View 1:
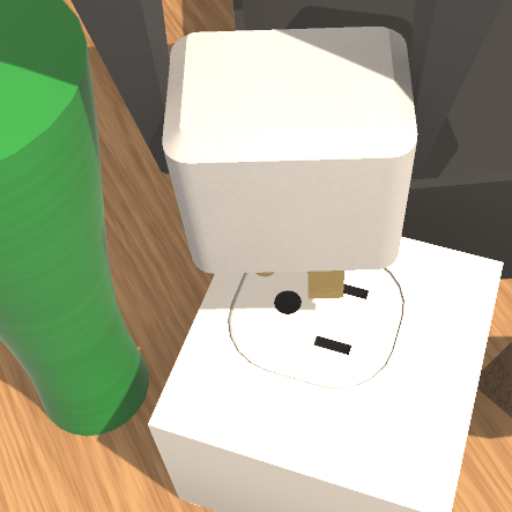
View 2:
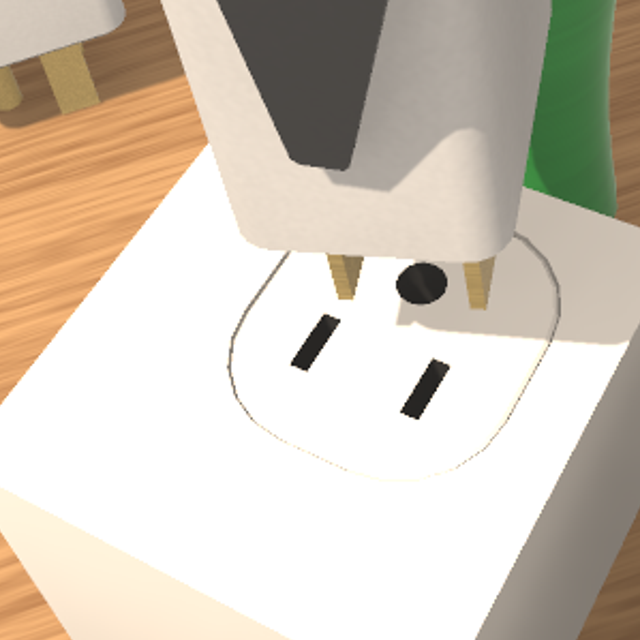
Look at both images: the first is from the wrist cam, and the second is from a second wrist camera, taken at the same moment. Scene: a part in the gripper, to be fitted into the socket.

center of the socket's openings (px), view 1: [316, 310]
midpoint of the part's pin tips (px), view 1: [296, 266]
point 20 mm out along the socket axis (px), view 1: [318, 253]
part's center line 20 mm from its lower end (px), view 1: [294, 204]
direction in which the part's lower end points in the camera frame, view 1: [0.03, 0.52, 0.85]
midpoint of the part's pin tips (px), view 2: [426, 238]
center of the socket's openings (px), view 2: [394, 326]
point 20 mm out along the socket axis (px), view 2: [372, 203]
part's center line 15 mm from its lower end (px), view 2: [406, 133]
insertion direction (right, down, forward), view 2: [0.11, 0.65, 0.75]
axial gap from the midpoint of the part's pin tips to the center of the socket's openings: 10 mm
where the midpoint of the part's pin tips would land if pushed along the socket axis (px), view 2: [434, 299]
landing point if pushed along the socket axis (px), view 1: [297, 294]
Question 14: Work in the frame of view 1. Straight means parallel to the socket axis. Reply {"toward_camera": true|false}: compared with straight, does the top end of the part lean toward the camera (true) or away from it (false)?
{"toward_camera": true}
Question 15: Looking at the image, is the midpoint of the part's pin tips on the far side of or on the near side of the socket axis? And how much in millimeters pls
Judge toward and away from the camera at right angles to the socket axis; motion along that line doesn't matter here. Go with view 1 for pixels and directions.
3 mm to the far side
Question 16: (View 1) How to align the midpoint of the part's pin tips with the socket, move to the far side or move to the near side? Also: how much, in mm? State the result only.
3 mm to the near side
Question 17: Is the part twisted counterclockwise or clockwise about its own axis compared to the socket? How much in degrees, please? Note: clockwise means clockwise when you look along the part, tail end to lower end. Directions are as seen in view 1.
19° counterclockwise
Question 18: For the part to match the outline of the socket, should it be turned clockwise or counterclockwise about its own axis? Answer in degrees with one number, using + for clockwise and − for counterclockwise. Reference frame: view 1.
+19
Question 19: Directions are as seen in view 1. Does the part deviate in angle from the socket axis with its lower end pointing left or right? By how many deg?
1° right
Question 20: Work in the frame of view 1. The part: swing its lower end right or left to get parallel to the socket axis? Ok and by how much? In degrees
1° left
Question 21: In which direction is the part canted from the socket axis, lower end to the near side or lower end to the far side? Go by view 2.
near side
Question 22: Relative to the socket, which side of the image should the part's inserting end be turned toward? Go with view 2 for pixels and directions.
Left
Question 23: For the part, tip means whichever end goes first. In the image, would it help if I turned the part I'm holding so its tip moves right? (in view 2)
No
